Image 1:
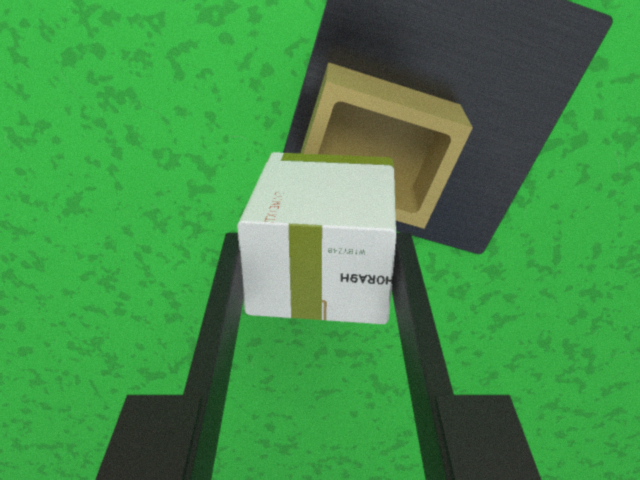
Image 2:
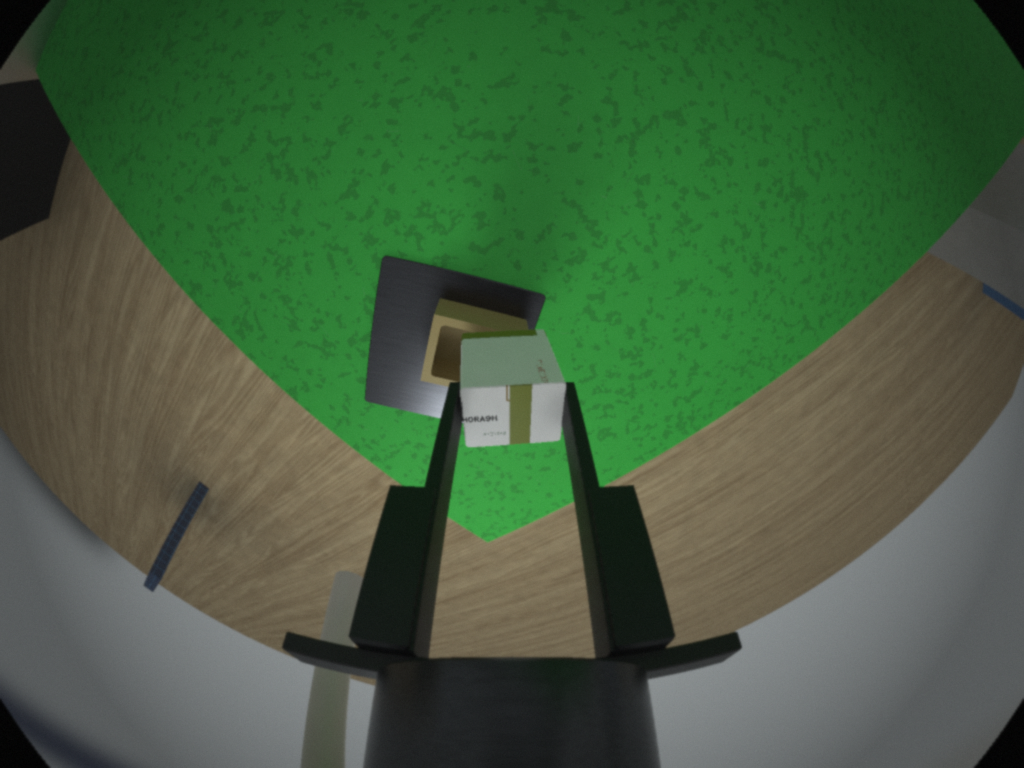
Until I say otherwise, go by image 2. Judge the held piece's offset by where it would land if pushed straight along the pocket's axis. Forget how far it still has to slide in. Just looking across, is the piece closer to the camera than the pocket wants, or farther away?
closer

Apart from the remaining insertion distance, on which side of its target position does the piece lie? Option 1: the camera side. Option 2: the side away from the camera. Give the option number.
1

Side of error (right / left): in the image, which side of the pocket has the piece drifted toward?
Right

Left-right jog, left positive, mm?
18.5 mm

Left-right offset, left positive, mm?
-18.5 mm

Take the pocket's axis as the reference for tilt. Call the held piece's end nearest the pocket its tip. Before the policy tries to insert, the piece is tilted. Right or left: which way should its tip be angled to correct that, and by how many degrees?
Right, 3 degrees

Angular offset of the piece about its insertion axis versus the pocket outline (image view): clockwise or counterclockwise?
counterclockwise

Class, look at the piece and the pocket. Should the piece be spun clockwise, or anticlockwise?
clockwise
